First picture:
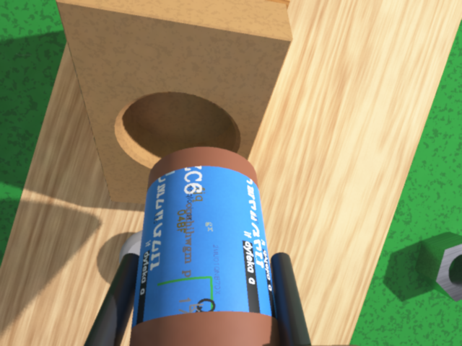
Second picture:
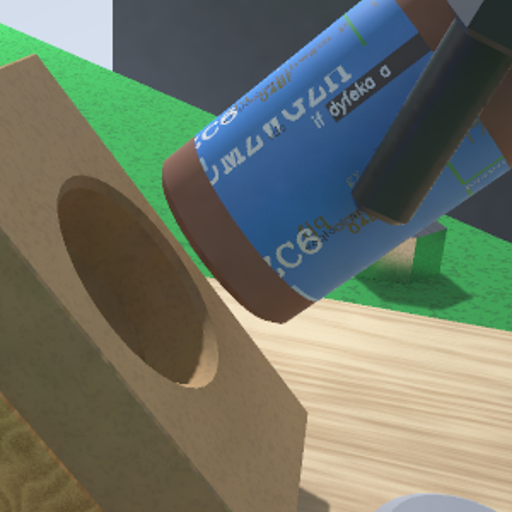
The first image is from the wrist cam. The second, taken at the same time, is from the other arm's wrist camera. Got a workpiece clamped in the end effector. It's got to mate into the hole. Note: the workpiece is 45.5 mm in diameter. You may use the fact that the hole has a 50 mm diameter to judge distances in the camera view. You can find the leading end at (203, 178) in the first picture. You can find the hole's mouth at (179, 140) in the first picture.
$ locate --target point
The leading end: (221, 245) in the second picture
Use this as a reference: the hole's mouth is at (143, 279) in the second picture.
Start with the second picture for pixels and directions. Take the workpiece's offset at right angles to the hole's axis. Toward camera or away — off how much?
13 mm away from the camera.
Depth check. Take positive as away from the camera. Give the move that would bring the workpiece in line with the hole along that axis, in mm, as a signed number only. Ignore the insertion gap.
-13
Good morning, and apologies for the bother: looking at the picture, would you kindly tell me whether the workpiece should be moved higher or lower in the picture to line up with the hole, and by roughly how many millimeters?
Higher, by 3 mm
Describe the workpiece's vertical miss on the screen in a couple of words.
Too far down
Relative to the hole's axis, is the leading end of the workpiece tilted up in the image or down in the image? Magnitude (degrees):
3° down
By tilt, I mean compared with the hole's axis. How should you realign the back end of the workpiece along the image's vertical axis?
Tilt it down
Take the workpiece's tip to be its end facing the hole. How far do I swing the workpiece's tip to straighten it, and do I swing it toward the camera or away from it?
3°, away from the camera
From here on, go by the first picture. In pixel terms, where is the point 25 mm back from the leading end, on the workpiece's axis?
(204, 231)
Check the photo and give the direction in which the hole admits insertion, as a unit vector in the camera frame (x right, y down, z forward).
[0.00, -0.82, 0.57]
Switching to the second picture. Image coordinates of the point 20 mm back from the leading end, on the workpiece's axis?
(292, 192)
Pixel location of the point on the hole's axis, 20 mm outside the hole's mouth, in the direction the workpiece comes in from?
(216, 230)
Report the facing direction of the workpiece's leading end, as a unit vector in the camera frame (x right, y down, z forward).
[-0.77, 0.54, 0.34]
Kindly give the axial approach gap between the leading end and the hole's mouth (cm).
1.5
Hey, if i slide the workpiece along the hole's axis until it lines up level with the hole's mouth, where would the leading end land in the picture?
(169, 279)
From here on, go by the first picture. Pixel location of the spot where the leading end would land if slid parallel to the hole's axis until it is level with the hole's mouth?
(205, 151)
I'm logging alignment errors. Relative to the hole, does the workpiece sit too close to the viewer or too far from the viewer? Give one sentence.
It sits too far from the viewer.
